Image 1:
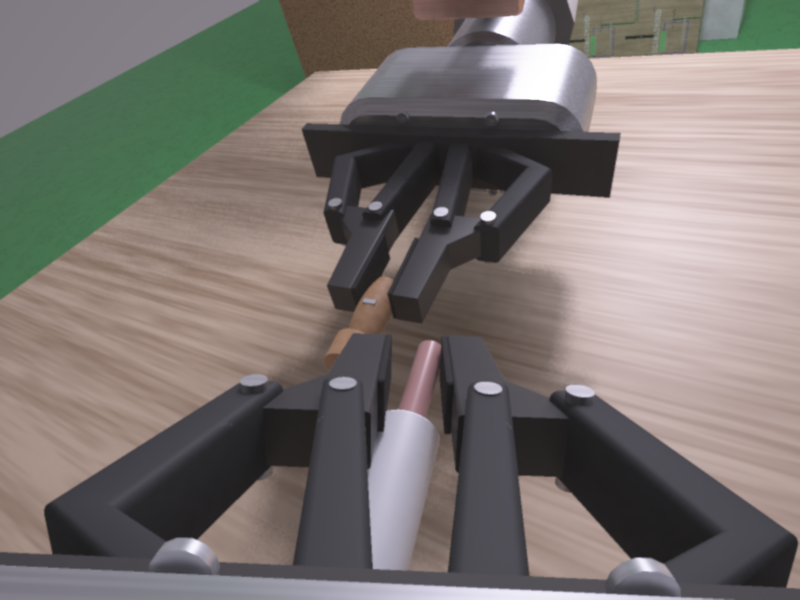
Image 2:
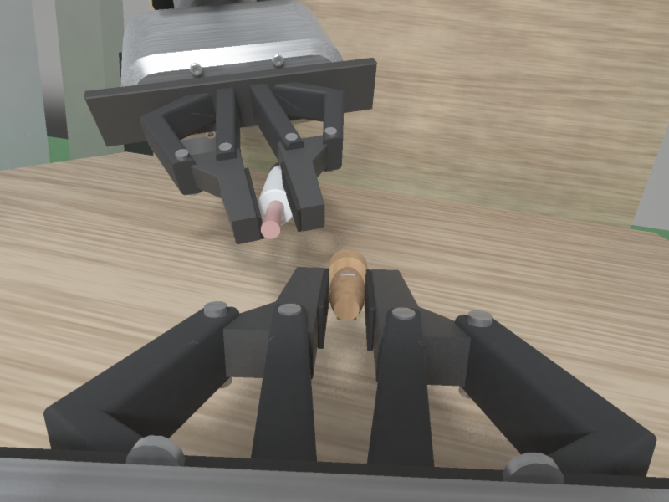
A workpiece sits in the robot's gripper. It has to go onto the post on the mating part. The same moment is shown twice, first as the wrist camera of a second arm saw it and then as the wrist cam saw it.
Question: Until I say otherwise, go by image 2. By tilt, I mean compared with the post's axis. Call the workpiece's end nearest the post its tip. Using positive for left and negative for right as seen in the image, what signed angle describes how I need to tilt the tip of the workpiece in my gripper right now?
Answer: 5°

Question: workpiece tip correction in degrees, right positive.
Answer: -5

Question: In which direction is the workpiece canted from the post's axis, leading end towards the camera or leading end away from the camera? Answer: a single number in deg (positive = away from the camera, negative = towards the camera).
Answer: +6

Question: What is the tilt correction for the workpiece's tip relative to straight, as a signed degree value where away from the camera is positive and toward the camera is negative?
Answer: -6°

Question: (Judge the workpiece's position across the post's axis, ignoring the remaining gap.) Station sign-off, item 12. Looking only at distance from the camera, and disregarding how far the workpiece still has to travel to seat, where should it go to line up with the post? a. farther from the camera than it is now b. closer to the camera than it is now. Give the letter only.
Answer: b

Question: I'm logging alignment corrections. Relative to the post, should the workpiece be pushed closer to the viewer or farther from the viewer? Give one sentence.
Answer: It should be pushed closer to the viewer.

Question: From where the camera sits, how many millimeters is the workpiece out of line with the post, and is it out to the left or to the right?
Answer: 25.4 mm, to the right
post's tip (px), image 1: (431, 349)
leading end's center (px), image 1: (345, 369)
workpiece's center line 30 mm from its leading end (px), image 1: (384, 290)
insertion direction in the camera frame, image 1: [-0.26, 0.66, -0.71]
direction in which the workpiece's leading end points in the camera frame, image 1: [-0.33, 0.72, -0.61]
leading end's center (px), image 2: (348, 266)
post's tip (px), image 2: (270, 229)
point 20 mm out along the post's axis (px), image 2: (264, 255)
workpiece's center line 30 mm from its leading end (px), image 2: (346, 304)
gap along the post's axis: 1.0 mm
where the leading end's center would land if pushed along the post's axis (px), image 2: (347, 265)
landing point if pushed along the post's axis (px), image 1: (343, 371)
